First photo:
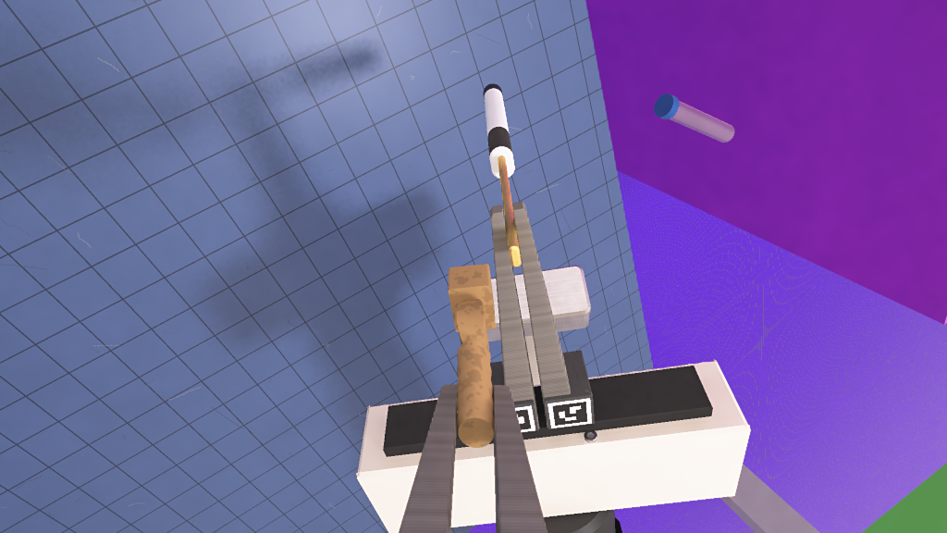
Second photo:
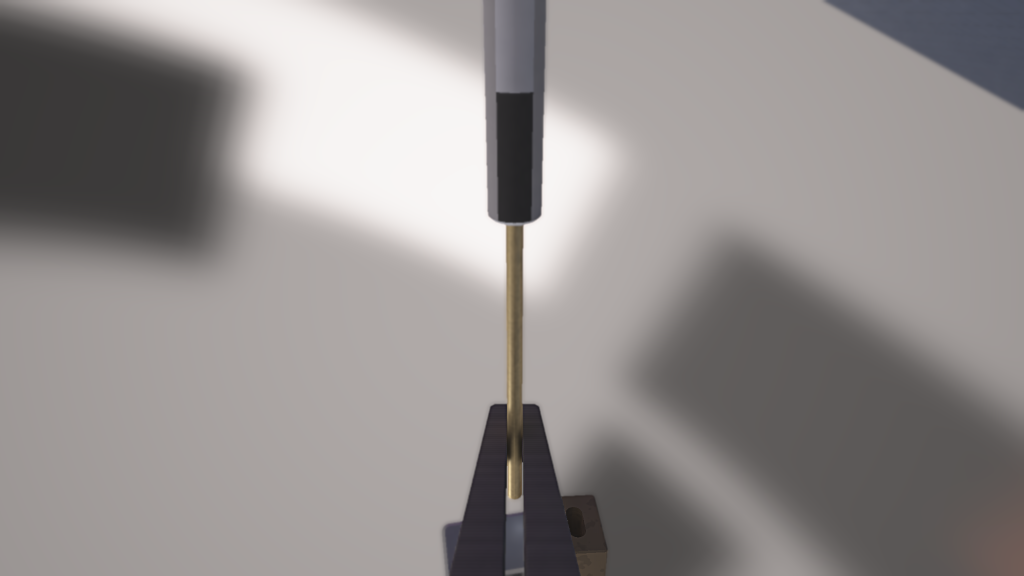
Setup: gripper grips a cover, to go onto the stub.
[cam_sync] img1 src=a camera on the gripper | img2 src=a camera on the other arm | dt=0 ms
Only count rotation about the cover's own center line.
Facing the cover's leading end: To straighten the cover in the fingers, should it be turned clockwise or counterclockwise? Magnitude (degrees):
counterclockwise, 7°
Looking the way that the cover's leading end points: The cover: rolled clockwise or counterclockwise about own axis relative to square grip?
counterclockwise
